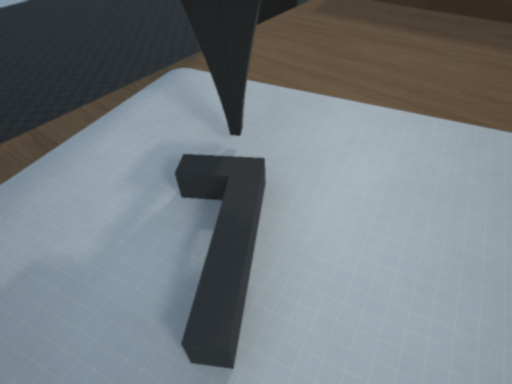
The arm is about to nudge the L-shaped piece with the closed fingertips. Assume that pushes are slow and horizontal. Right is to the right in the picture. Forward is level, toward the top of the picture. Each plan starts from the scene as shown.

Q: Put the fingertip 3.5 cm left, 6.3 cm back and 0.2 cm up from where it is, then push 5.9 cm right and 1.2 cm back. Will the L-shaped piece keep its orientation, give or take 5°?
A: No

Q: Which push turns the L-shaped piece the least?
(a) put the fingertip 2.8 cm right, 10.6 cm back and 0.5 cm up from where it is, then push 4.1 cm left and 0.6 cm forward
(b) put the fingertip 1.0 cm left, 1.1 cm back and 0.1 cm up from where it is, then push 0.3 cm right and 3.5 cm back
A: (b)

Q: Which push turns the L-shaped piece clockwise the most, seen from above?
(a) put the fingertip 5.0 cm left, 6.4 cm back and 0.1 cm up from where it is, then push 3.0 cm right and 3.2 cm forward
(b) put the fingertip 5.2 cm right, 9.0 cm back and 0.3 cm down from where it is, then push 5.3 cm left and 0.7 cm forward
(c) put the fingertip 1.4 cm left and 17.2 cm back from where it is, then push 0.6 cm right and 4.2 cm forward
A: (a)
